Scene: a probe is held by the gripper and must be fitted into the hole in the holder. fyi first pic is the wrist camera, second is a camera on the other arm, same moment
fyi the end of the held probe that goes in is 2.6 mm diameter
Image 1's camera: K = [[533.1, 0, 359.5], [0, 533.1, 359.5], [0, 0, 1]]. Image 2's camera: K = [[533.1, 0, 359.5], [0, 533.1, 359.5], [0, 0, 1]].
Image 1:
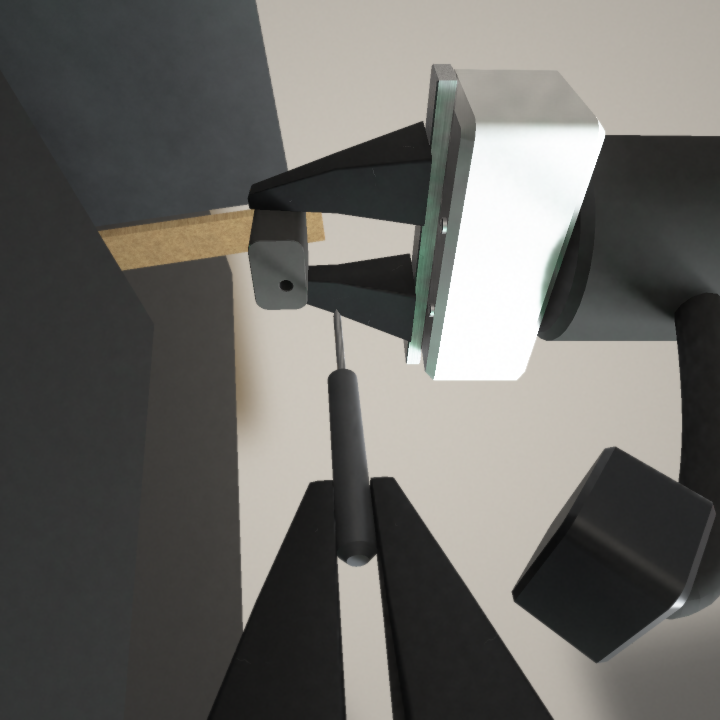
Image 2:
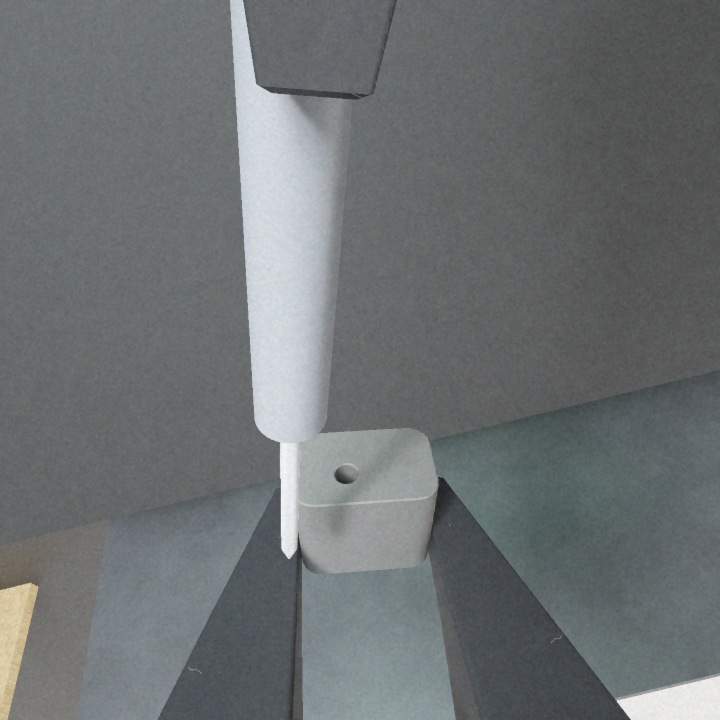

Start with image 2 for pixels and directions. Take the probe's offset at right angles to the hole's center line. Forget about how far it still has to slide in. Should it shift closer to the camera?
No
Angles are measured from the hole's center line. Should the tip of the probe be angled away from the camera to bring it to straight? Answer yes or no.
no
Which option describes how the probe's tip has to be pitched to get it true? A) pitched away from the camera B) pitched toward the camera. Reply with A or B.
B
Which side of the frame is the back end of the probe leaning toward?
Right
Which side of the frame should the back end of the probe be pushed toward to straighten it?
Left
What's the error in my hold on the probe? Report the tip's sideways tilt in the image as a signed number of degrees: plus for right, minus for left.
-5°
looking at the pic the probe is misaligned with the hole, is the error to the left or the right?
to the left
